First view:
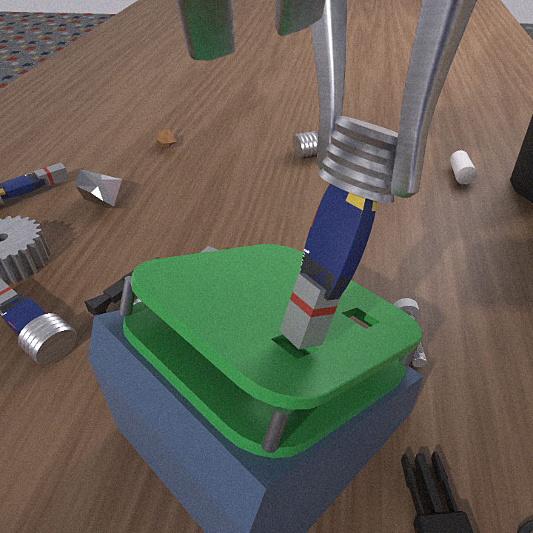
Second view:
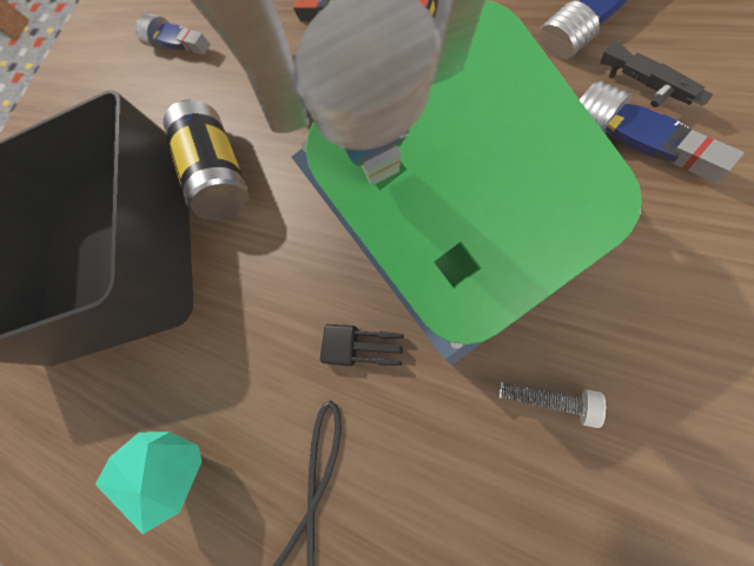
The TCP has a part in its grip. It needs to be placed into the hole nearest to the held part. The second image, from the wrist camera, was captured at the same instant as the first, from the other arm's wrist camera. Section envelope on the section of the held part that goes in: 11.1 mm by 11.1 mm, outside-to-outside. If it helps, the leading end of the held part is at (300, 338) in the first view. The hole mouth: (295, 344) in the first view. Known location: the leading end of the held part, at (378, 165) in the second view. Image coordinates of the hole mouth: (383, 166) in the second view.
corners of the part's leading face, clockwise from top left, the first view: (280, 331), (302, 328), (321, 345), (298, 349)
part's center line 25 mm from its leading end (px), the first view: (323, 275)
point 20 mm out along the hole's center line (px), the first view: (312, 295)
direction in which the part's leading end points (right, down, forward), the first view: [-0.27, 0.88, 0.39]
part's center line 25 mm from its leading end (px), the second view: (375, 143)
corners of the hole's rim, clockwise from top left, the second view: (359, 163), (386, 141), (407, 169), (379, 190)
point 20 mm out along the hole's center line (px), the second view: (382, 150)
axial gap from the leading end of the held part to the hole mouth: 3.8 mm
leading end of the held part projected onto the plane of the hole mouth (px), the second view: (378, 167)
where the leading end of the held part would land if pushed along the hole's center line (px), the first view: (297, 347)
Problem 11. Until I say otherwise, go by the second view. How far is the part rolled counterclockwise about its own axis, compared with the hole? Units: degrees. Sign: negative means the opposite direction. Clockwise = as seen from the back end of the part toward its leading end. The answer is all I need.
-11
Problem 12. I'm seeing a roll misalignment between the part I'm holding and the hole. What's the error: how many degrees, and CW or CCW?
11° CW
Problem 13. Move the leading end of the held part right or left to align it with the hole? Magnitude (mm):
1.7 mm right
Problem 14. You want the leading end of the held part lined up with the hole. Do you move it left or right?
right
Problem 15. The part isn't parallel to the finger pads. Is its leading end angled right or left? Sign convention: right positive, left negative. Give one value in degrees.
7
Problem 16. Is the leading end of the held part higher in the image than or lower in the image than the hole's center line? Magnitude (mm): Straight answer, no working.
0.5 mm lower
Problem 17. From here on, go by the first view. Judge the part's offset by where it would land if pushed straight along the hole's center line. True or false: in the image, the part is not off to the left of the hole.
True
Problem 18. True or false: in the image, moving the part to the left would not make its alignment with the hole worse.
True
